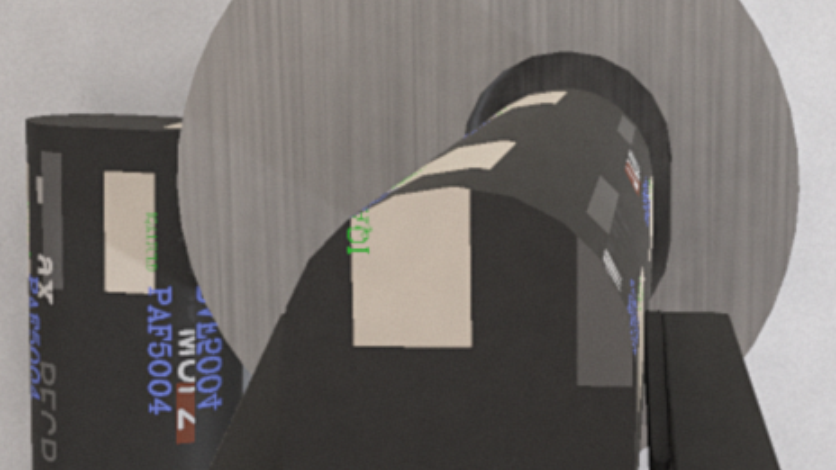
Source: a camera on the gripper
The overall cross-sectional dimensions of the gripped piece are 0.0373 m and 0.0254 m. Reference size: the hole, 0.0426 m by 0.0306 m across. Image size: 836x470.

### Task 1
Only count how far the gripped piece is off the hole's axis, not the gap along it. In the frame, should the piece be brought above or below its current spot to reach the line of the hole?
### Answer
Above
